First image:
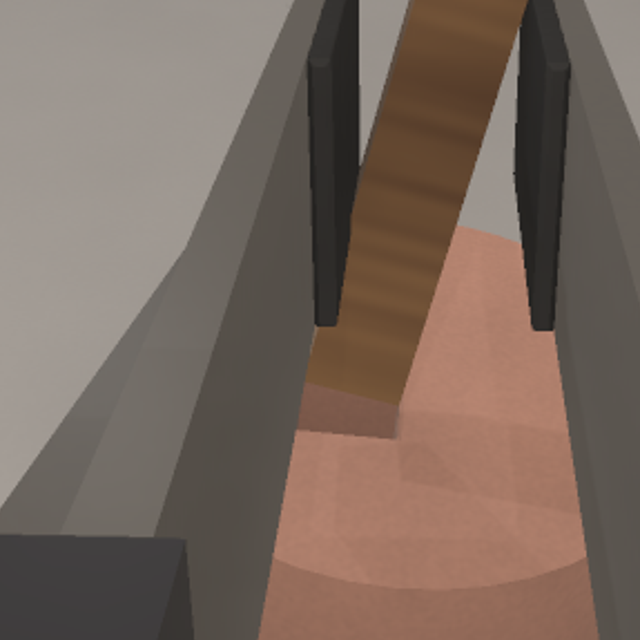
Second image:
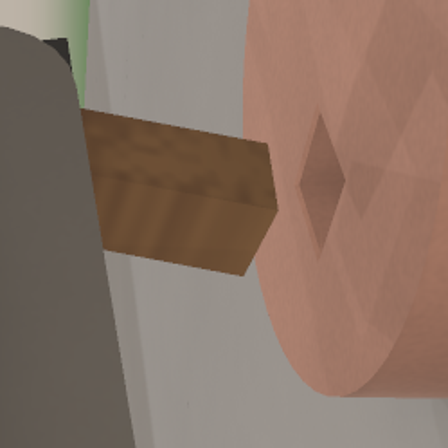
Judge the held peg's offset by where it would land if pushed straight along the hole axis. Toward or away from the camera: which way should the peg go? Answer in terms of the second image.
Away from the camera
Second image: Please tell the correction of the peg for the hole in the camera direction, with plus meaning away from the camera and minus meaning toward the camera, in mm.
+3.3 mm
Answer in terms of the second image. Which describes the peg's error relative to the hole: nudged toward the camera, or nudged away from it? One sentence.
It's nudged toward the camera.
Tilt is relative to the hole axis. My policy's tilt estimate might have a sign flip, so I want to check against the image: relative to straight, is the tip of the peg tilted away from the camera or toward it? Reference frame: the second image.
The tip is tilted away from the camera.
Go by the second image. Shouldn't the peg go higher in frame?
Yes
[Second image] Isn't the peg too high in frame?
No
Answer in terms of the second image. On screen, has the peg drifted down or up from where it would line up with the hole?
Down
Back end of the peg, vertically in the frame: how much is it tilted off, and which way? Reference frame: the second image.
11°, up
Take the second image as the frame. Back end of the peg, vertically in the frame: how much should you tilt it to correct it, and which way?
11°, down
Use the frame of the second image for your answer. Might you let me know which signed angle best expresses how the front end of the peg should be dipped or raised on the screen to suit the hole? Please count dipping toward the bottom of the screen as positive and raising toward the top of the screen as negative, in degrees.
-11°
